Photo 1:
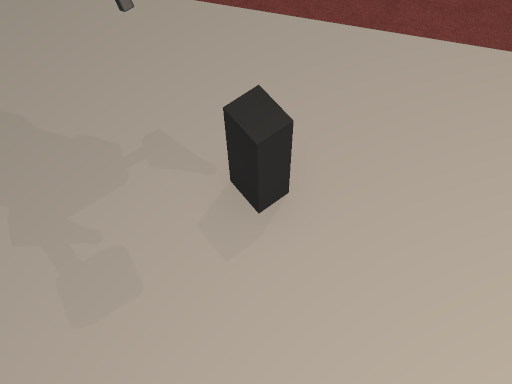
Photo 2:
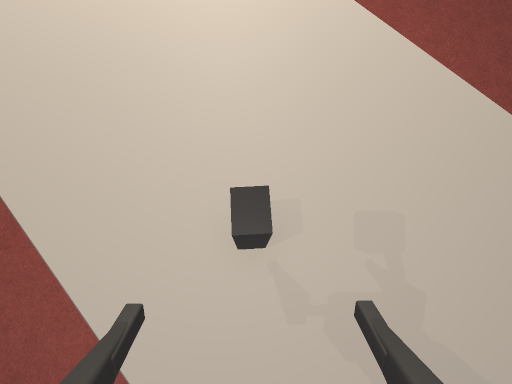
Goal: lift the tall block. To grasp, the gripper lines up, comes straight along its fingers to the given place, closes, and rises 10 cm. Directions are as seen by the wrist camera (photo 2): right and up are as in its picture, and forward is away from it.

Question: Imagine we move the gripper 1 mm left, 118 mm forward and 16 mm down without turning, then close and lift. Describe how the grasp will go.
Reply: The fingers miss it, and close on air.

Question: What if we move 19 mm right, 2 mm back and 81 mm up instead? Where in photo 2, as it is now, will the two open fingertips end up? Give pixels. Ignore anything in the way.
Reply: (187, 116) and (401, 117)

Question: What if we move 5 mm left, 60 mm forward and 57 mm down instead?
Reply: (175, 358) and (313, 355)

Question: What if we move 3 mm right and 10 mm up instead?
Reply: (151, 287) and (361, 284)

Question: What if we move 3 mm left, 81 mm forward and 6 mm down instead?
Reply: (186, 269) and (309, 268)
